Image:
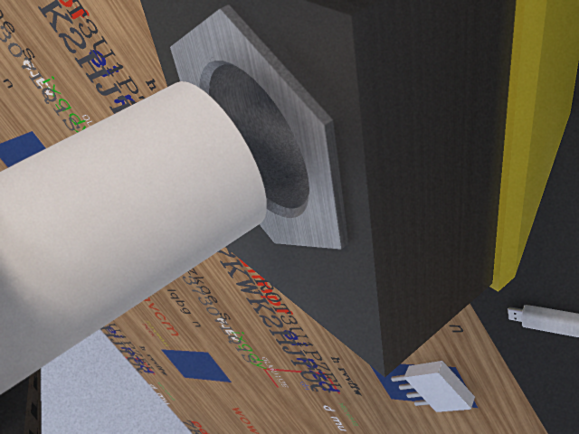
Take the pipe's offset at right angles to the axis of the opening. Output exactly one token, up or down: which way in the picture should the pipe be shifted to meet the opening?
down
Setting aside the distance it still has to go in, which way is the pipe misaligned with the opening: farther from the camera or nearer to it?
Farther
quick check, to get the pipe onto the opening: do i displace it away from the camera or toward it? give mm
toward the camera, 2 mm
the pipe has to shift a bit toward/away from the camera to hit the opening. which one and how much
toward, 2 mm
